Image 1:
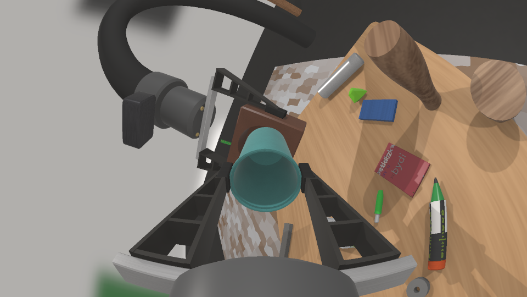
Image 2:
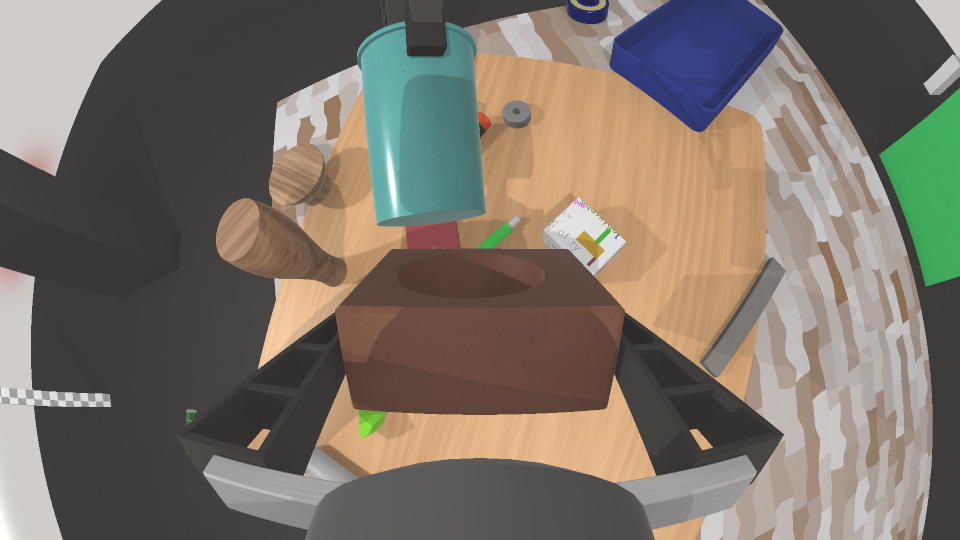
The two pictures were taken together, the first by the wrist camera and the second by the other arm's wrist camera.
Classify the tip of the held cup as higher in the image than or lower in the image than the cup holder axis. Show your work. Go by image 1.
Tip at (265, 147), cup holder at (260, 149)
Gap along the axis ≈ 16.8 mm
Pushed straight in, it lands at (270, 140)
Its miss has a component of 9.8 px toward the top of the picture
Scale that way ≈ 0.93 px/mm
Offset = 9.8 / 0.93 = 10.5 mm
=> Higher
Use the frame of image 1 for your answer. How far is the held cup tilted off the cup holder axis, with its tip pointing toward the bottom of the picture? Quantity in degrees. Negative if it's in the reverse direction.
2
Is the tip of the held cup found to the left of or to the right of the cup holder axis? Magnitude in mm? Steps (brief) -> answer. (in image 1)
Tip at (265, 147), cup holder at (260, 149)
Gap along the axis ≈ 16.8 mm
Pushed straight in, it lands at (270, 140)
Its miss has a component of 9.6 px right
Scale that way ≈ 0.97 px/mm
Offset = 9.6 / 0.97 = 9.9 mm
=> 9.9 mm right
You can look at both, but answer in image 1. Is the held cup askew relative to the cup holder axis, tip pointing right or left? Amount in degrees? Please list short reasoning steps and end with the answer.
Tip at (265, 147)
50 mm back along its center line: (265, 172)
If it were straight, that would be at (246, 172)
The difference has a component of 18.6 px right
At about 1.4 px/mm, that's 18.6 / 1.4 = 13.3 mm
Its rear end leans asin(13.3 / 50) = 15° that way, so its tip points left
=> 15° left
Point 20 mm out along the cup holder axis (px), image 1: (254, 157)
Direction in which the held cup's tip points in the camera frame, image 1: [0.01, -0.35, 0.94]
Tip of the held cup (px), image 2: (431, 218)
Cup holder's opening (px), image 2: (469, 271)
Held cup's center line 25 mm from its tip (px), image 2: (424, 149)
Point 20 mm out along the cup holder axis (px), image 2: (468, 211)
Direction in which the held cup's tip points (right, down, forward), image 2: [0.11, 0.99, 0.05]
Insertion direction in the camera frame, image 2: [0.00, 0.96, 0.29]
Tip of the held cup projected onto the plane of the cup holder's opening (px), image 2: (432, 265)
